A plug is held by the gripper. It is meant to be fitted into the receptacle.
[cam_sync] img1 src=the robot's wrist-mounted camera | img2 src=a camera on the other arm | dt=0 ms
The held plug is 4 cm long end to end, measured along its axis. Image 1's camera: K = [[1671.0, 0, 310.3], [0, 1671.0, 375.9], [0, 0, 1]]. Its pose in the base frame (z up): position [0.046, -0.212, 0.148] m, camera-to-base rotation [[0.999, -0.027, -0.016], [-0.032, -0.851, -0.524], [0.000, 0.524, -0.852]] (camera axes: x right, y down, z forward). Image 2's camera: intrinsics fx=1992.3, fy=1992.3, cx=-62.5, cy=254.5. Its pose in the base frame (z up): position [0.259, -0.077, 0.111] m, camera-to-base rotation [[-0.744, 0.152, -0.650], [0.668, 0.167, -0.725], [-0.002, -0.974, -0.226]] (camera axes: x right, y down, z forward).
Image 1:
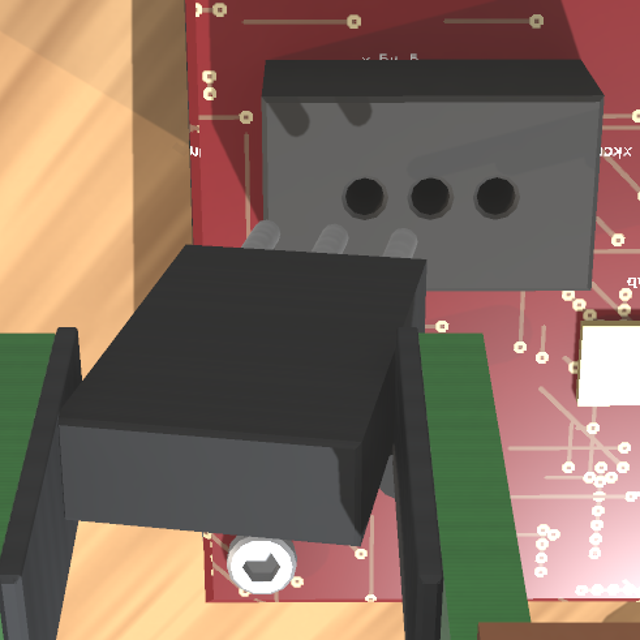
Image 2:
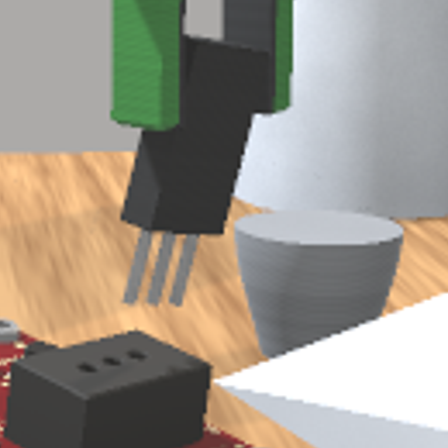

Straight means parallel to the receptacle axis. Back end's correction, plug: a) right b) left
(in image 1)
a

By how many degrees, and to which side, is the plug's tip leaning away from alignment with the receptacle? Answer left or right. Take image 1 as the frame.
10 degrees, right

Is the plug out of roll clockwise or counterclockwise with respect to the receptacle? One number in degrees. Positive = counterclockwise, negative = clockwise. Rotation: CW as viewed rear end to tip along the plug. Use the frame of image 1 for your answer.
0

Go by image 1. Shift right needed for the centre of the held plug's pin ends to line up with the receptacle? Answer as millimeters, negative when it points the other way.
+7.5

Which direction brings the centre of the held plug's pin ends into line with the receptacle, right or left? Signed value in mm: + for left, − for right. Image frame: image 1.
-7.5
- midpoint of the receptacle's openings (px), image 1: (430, 197)
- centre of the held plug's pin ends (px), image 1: (334, 236)
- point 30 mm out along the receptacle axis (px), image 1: (463, 346)
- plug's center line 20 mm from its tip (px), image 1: (280, 341)
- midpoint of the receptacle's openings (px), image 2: (113, 360)
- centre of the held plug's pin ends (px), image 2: (152, 303)
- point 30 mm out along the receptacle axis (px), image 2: (138, 164)
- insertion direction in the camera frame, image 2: [-0.09, 0.94, 0.33]
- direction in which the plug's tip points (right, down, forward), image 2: [-0.22, 0.95, 0.20]
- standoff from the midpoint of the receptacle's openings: 7.4 mm
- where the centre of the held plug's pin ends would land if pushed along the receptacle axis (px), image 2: (146, 350)
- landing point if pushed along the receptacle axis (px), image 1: (333, 205)

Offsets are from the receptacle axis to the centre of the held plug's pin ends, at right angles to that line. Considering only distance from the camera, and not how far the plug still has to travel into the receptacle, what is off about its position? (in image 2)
It is too far from the camera

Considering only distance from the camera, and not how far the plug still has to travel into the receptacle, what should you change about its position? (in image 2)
Move it closer to the camera
